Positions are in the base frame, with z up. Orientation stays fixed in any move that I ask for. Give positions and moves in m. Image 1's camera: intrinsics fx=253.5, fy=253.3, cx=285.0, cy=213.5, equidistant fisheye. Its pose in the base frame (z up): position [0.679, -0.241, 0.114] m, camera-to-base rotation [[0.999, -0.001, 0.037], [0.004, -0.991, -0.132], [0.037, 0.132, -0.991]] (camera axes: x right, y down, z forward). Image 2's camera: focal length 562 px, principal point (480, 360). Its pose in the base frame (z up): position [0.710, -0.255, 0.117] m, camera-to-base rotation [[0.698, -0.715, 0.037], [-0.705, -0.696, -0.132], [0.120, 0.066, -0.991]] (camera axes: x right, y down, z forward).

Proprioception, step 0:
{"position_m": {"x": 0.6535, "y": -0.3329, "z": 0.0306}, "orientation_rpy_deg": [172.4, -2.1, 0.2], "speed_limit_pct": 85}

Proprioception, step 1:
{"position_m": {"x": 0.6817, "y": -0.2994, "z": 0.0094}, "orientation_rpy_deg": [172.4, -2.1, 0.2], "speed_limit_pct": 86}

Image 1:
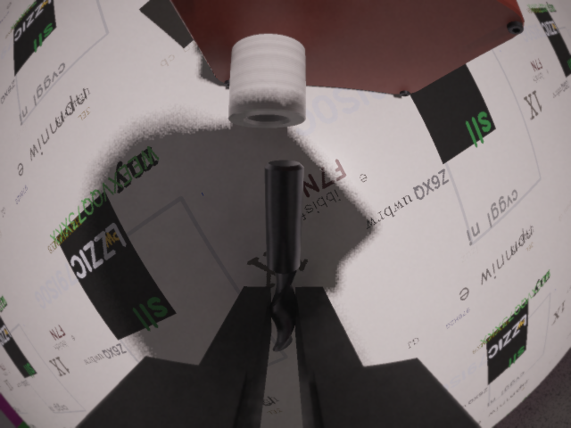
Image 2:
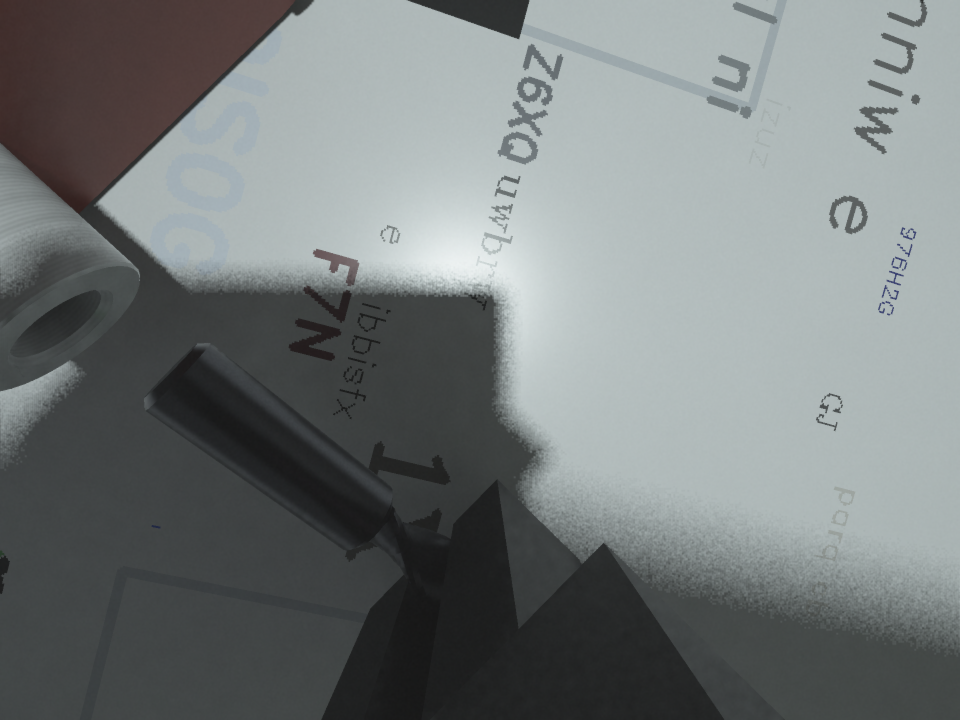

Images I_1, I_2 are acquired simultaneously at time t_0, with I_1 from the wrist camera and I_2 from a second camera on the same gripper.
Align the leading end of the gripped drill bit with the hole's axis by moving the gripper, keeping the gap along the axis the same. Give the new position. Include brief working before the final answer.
Now at {"x": 0.6817, "y": -0.2994, "z": 0.0094}
Move by {"x": -0.0055, "y": 0.0000, "z": -0.0002}
x: 0.6817 - 0.0055 = 0.6762
y: -0.2994 + 0.0000 = -0.2994
z: 0.0094 - 0.0002 = 0.0092
So: {"x": 0.6762, "y": -0.2994, "z": 0.0092}
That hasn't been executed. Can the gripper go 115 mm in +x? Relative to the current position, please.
{"x": 0.1150, "y": 0.0000, "z": 0.0000}
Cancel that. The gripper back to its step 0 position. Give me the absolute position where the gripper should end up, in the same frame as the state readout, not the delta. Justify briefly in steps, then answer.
Now at {"x": 0.6817, "y": -0.2994, "z": 0.0094}
Move by {"x": -0.0282, "y": -0.0335, "z": 0.0212}
x: 0.6817 - 0.0282 = 0.6535
y: -0.2994 - 0.0335 = -0.3329
z: 0.0094 + 0.0212 = 0.0306
So: {"x": 0.6535, "y": -0.3329, "z": 0.0306}
